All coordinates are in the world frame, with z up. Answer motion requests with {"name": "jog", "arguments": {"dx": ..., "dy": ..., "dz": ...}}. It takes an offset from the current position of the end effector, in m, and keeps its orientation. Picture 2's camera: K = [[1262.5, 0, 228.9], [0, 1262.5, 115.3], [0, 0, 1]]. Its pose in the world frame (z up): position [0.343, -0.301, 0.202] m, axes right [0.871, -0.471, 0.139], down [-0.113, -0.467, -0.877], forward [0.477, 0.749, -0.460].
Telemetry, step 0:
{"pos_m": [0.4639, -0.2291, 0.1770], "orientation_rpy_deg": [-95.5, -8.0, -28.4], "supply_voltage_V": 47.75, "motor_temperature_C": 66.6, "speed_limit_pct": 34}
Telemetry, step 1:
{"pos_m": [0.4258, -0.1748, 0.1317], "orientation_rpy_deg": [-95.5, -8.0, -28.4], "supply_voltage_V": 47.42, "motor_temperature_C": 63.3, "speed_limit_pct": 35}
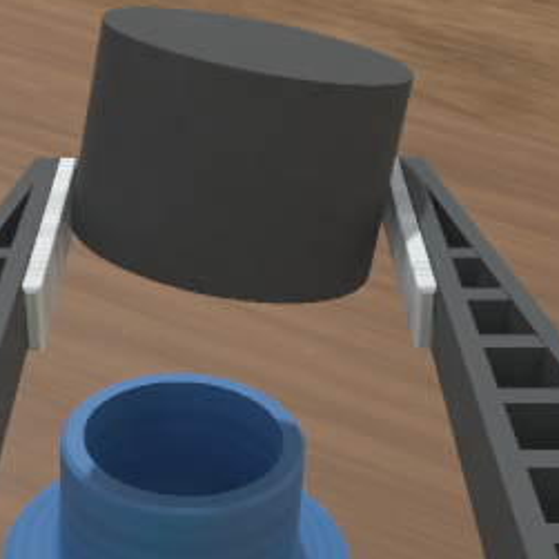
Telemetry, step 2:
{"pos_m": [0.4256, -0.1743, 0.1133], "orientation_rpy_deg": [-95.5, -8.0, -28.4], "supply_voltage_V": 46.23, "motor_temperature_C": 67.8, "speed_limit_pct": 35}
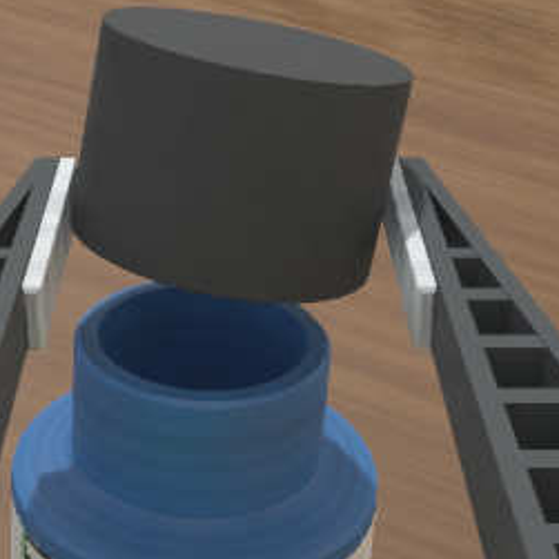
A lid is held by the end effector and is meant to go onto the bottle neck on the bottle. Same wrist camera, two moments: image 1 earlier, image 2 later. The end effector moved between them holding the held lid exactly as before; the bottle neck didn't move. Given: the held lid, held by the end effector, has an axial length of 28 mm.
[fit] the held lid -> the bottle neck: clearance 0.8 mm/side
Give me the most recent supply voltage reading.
46.23 V
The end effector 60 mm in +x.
{"name": "jog", "arguments": {"dx": 0.0600, "dy": 0.0000, "dz": 0.0000}}
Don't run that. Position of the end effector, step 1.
[0.4258, -0.1748, 0.1317]
